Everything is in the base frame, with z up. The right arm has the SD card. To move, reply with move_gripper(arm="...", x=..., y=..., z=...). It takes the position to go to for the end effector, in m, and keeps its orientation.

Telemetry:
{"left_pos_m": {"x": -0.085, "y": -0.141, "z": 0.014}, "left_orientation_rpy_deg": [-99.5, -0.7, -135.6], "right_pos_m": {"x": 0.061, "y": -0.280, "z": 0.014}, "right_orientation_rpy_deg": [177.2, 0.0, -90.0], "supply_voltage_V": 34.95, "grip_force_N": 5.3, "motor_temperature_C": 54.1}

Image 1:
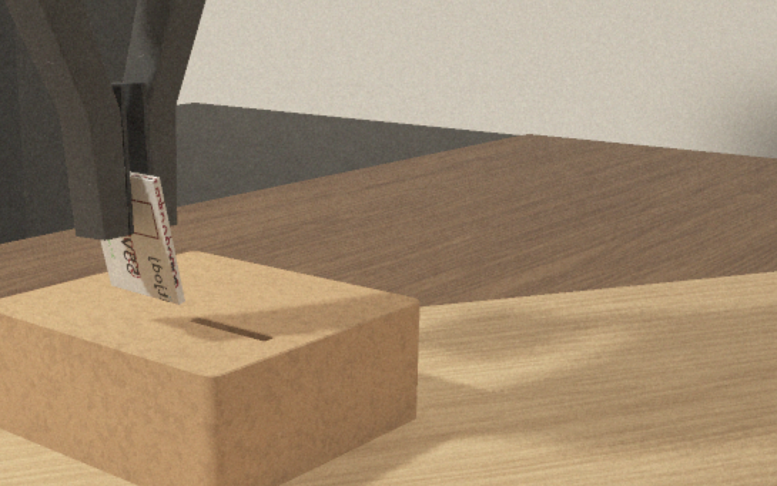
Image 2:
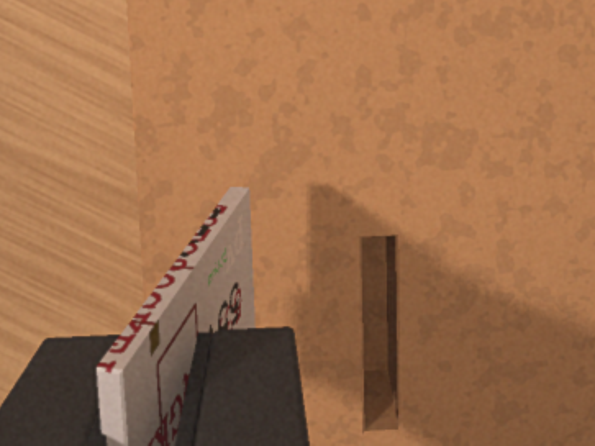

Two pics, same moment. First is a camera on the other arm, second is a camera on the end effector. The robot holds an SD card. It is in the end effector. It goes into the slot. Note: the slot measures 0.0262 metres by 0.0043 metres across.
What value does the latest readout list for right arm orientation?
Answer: [177.2, 0.0, -90.0]
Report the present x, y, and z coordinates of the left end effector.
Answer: {"x": -0.085, "y": -0.141, "z": 0.014}
